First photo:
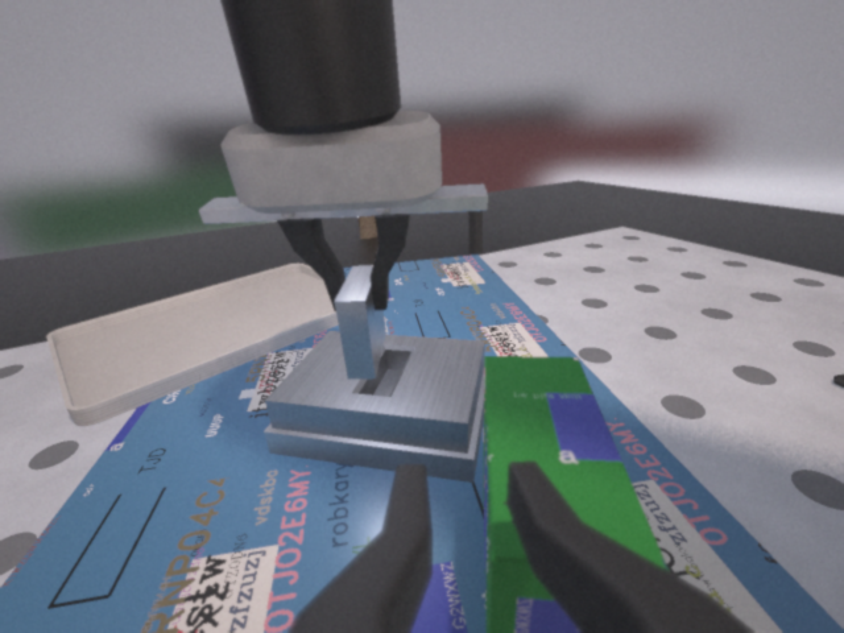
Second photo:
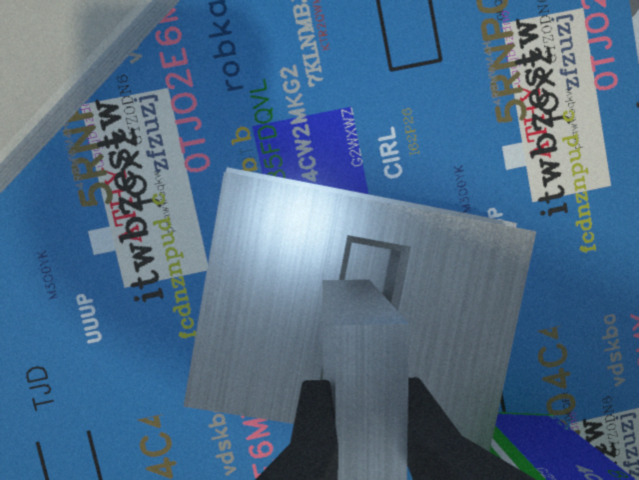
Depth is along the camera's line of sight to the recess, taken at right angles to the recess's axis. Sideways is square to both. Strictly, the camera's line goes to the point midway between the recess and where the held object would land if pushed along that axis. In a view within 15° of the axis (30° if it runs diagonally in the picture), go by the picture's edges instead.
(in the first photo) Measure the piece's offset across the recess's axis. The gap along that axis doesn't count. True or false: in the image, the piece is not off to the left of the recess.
False
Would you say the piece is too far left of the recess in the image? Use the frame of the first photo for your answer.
Yes
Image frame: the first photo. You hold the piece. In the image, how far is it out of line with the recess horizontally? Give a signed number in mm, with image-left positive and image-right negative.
+8 mm
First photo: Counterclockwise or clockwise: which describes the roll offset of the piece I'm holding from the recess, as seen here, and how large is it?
Counterclockwise, 11°.
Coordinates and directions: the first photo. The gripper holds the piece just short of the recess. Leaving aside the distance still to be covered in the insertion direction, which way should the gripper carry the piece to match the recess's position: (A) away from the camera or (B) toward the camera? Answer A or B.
A
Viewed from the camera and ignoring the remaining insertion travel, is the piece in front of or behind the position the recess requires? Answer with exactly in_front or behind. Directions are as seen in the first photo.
in_front
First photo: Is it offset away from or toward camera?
Toward
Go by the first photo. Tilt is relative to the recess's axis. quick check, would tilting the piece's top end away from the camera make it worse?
no
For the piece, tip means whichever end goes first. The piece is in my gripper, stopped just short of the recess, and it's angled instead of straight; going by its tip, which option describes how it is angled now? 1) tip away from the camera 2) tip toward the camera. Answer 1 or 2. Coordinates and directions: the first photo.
1
